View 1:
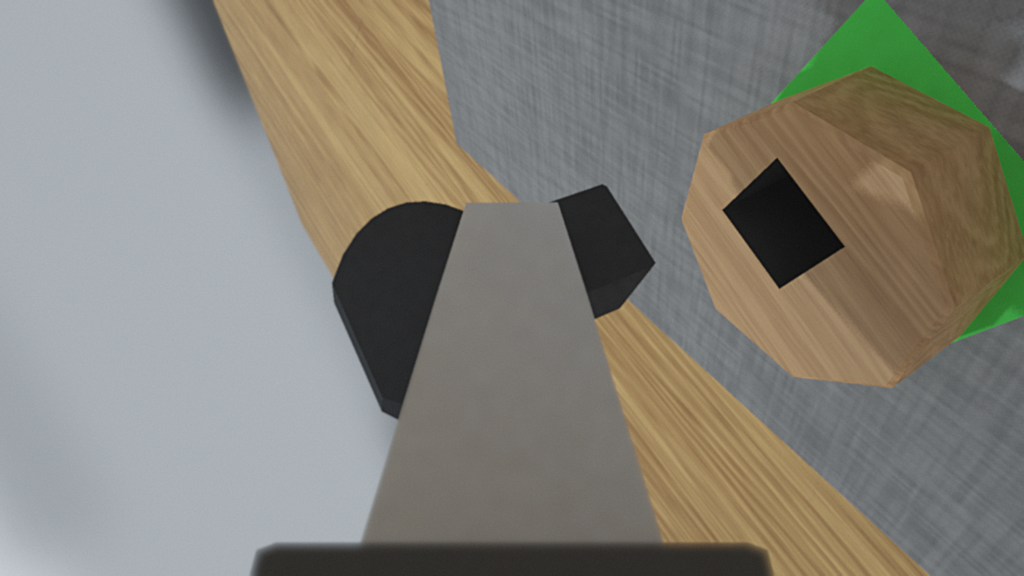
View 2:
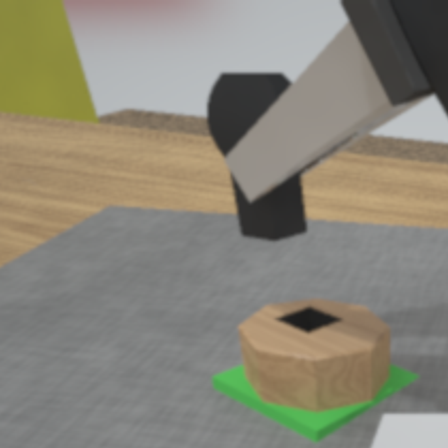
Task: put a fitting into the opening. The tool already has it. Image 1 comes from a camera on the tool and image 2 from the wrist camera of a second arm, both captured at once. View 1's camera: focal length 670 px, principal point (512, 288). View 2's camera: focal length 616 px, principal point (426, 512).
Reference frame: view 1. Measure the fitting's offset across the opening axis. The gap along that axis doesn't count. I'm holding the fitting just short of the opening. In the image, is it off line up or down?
up
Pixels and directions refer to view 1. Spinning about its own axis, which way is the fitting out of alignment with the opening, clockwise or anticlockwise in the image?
It's out anticlockwise.
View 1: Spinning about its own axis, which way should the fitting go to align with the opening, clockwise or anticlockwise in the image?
It should go clockwise.
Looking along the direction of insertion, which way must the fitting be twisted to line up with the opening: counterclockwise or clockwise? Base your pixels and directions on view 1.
clockwise
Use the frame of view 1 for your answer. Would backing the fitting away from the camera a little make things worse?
Yes
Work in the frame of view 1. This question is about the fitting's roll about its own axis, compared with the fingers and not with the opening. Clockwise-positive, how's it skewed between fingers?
+20°
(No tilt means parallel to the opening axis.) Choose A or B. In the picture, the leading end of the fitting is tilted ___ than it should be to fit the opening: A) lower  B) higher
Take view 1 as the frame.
A
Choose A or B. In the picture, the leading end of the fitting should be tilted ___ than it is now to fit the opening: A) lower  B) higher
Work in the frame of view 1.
B
